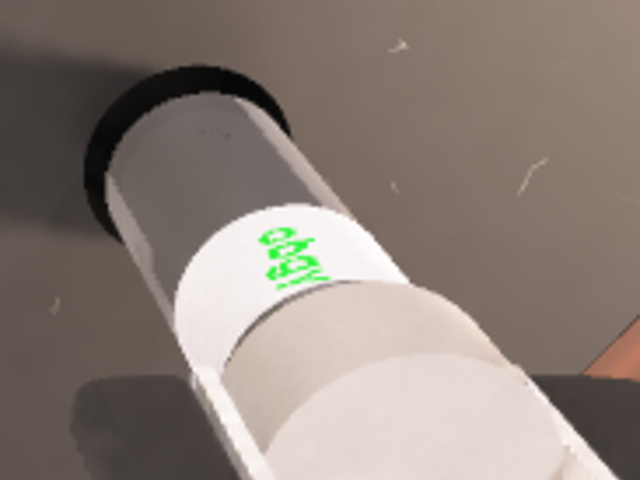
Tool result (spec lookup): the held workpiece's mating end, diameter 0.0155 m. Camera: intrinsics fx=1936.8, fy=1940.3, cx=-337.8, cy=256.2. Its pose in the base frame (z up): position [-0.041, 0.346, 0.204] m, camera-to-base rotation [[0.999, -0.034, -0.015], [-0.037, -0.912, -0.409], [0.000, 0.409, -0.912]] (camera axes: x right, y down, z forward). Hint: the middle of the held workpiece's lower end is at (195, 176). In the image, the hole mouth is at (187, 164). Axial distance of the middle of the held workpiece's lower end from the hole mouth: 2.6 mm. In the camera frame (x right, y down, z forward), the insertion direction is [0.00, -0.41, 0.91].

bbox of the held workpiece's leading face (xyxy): [112, 98, 278, 251]
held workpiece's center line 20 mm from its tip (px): (262, 275)
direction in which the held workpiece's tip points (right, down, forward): [0.00, -0.41, 0.91]
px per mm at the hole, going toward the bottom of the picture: 11.0
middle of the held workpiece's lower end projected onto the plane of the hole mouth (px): (187, 164)
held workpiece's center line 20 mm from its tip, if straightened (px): (262, 275)
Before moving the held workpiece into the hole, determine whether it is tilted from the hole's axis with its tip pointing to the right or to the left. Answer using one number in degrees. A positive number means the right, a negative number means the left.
0
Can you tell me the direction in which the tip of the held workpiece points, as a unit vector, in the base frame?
[0.00, 0.00, -1.00]
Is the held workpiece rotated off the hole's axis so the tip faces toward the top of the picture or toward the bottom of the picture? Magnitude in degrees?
0°
